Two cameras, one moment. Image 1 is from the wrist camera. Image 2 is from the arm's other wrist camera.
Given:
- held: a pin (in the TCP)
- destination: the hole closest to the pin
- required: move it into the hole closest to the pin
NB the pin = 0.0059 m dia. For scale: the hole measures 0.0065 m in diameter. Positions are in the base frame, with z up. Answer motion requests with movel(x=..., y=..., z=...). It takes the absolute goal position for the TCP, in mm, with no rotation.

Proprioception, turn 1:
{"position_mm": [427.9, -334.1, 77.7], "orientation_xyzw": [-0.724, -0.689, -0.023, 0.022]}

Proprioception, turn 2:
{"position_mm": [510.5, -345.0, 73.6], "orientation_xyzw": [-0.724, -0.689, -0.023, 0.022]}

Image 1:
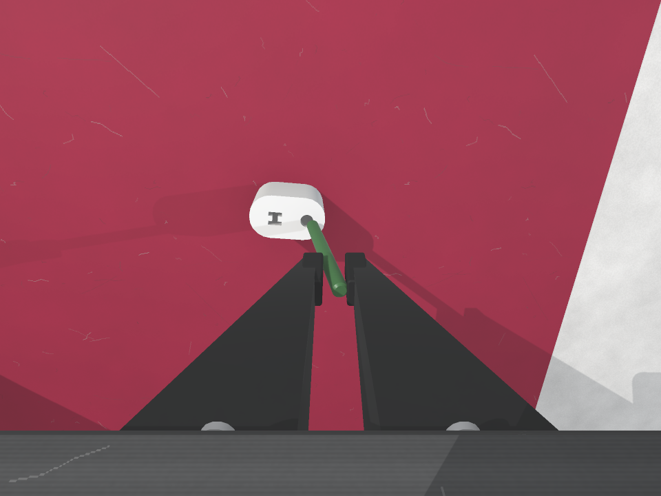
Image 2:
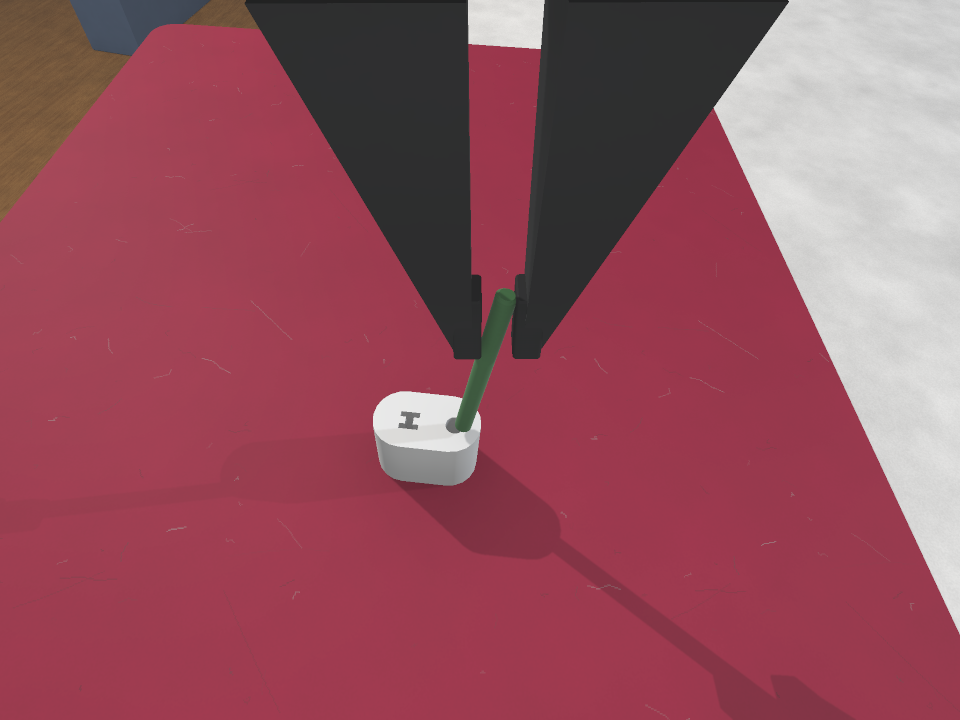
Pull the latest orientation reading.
[-0.724, -0.689, -0.023, 0.022]

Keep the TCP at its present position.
movel(x=510.5, y=-345.0, z=73.6)
